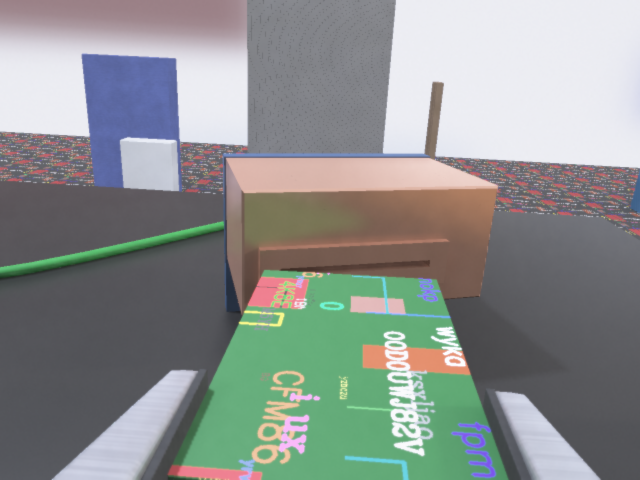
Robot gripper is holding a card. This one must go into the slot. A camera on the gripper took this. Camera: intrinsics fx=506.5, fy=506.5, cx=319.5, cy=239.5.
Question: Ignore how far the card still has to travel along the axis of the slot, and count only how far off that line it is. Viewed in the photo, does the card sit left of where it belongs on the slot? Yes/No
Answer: Yes
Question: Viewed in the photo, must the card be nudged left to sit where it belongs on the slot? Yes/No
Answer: No
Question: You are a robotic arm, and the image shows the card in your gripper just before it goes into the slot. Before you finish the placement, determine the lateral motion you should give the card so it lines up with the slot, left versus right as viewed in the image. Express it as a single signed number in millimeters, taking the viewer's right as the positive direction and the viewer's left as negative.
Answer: +8.9 mm
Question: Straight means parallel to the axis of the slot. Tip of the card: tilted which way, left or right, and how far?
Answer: 19° to the right
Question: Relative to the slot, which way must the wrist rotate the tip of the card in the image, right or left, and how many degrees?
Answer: Left, 19 degrees
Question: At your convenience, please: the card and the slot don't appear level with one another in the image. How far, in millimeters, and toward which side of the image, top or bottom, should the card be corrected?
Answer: Toward the bottom, 5.4 mm
